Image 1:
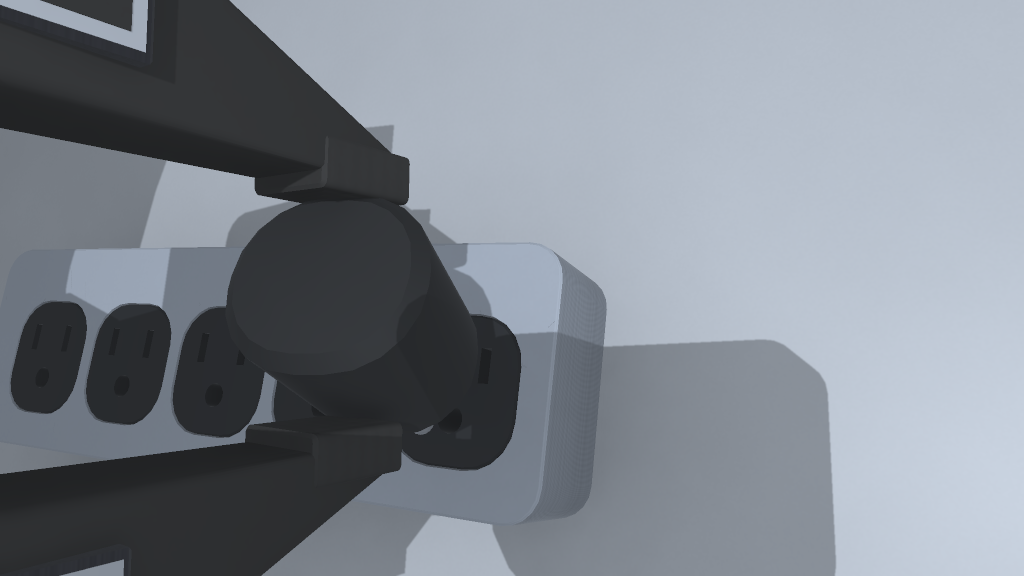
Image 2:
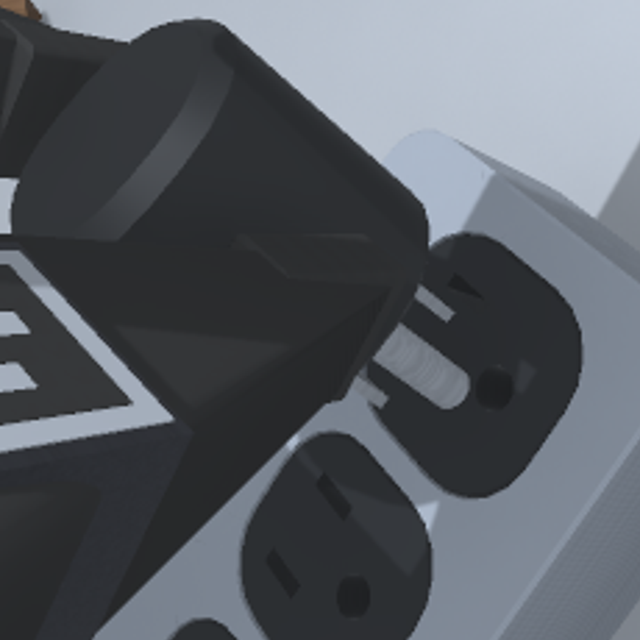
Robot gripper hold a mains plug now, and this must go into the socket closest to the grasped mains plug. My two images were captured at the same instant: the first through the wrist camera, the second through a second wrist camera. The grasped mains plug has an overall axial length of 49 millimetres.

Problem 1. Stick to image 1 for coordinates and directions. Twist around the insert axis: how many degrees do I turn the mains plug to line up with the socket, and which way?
7°, clockwise
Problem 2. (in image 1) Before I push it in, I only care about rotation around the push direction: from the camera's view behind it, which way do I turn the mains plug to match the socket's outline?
Clockwise
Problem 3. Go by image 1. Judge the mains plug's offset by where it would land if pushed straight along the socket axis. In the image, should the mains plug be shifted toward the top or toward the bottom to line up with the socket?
Toward the top
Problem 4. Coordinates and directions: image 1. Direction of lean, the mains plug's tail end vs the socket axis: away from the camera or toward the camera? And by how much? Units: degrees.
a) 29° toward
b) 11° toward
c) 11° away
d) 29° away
b
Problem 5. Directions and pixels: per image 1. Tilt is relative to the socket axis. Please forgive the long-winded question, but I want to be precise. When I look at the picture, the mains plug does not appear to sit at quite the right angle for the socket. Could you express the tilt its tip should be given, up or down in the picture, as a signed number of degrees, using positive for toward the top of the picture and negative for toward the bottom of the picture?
+15°
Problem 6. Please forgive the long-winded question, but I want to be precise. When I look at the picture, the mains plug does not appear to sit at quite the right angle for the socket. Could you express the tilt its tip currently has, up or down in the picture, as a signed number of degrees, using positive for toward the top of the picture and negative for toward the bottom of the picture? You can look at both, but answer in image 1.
-15°
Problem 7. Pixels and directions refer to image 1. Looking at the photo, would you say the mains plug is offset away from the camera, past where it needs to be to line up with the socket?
Yes
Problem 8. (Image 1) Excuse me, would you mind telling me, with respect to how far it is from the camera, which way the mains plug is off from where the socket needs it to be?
Too far from the camera
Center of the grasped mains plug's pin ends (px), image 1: (426, 392)
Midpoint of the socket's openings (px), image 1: (453, 389)
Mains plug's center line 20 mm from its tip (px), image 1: (392, 354)
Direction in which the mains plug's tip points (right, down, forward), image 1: [0.17, 0.44, 0.88]
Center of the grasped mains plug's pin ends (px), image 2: (428, 368)
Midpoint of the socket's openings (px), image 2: (464, 359)
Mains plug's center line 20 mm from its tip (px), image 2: (315, 285)
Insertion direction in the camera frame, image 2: [0.59, 0.27, 0.76]
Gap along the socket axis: 8 mm
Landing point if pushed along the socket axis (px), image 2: (465, 377)
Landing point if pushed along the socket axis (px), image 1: (446, 396)
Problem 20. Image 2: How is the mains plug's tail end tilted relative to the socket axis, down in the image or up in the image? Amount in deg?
17° up
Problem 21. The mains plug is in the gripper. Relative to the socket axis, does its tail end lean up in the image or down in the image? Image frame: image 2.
Up
